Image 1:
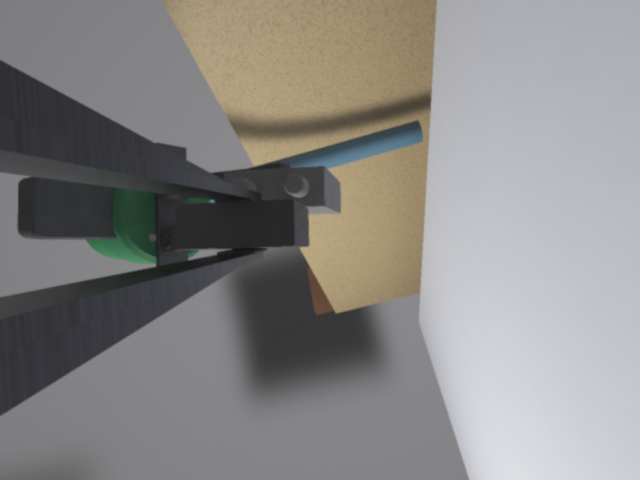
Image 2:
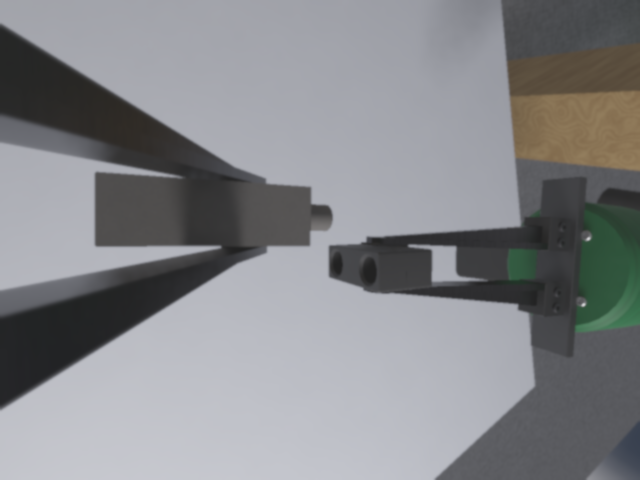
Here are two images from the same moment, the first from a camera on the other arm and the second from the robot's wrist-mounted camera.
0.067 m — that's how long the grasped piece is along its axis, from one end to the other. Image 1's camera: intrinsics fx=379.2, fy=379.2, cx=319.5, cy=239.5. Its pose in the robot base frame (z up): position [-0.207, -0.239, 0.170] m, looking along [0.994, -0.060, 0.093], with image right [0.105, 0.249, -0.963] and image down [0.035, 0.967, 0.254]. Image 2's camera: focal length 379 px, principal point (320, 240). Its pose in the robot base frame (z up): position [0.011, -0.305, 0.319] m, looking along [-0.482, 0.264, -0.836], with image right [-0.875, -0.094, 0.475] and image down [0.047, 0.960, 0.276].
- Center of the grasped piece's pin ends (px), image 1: (265, 185)
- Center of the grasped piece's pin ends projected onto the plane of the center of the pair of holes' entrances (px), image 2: (352, 218)
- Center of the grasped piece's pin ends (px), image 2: (313, 218)
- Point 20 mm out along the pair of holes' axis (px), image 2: (303, 269)
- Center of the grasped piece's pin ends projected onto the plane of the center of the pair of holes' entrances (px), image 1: (252, 178)
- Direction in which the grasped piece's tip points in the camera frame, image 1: [-0.18, 0.02, -0.98]
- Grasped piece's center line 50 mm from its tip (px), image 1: (295, 197)
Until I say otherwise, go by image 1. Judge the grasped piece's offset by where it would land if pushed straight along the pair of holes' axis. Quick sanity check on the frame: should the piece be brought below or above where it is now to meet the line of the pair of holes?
Below
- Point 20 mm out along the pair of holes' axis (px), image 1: (272, 231)
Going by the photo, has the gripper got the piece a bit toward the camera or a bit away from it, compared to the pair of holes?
A bit away from the camera, 8.6 mm.
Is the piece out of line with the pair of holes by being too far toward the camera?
No
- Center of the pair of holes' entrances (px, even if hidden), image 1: (257, 228)
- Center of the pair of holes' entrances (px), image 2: (350, 266)
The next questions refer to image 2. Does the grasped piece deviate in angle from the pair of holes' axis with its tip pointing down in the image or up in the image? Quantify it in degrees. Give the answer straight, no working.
Down, 2 degrees
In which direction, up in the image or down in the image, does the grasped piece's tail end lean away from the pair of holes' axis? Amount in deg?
Up, 2 degrees
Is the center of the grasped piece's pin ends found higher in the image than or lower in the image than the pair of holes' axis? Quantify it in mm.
Higher, 18.7 mm
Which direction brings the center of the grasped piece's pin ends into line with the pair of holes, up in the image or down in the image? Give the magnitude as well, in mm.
Down, 18.7 mm
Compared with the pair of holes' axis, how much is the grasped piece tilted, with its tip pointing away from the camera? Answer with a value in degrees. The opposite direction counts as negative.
-1
